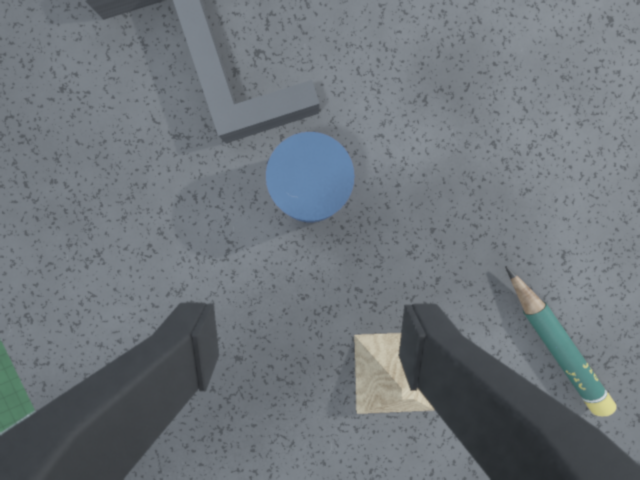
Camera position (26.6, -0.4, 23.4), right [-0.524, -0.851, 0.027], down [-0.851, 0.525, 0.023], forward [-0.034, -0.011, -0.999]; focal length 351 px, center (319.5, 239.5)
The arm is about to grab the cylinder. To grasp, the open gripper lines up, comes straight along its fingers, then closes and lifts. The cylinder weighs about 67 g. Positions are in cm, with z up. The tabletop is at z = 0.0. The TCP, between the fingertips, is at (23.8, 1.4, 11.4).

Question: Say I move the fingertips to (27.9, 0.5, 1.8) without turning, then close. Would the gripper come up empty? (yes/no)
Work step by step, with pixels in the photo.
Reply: Open fingertips: (236, 220) and (339, 221)
Their height above the table: 1.8 cm
Way in: a finger hits the cylinder at (341, 207).
Answer: yes
